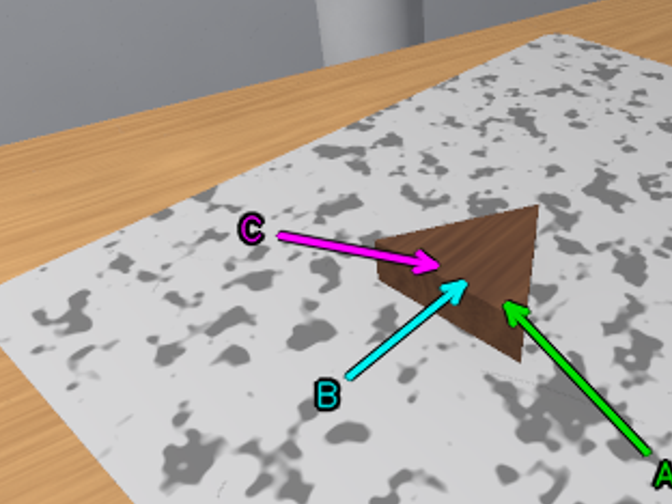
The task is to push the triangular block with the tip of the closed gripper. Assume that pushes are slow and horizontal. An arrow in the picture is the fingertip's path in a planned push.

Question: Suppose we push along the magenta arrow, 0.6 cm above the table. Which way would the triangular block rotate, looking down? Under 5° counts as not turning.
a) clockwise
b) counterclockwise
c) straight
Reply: b
